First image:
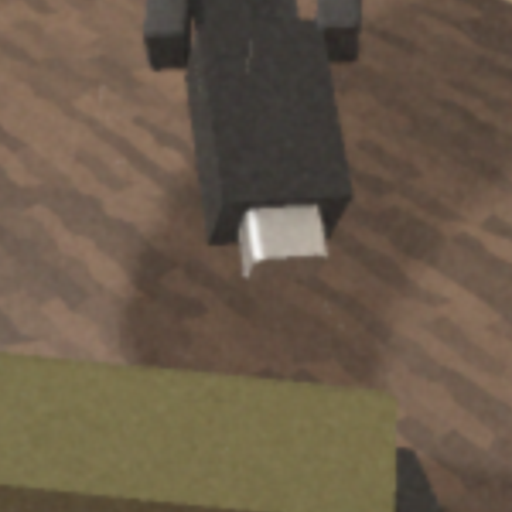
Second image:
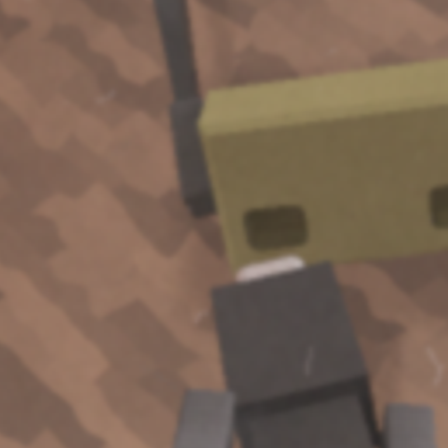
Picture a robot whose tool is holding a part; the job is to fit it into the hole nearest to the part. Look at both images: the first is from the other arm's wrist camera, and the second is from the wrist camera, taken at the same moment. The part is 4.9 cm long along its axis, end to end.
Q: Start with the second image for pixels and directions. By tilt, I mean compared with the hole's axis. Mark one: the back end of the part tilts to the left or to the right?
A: right
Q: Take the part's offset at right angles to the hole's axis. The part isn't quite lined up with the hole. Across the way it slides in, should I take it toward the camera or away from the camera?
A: away
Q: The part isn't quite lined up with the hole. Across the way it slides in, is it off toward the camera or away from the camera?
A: toward
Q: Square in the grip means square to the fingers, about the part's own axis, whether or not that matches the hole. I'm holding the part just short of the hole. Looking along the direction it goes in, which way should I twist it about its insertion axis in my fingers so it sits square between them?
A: Clockwise
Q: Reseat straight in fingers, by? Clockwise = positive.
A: +14°
